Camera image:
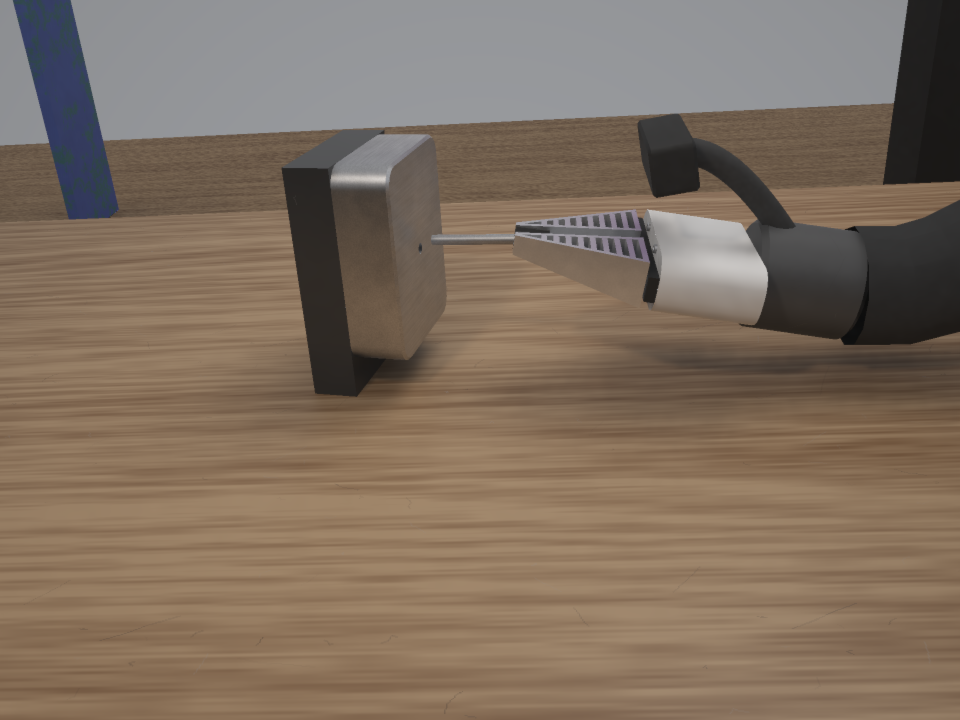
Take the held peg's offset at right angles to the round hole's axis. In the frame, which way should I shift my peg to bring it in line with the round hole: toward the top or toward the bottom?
bottom

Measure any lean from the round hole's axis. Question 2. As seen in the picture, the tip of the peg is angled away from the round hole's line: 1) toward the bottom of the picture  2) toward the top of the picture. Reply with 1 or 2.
1

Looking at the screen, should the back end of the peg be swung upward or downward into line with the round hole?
downward
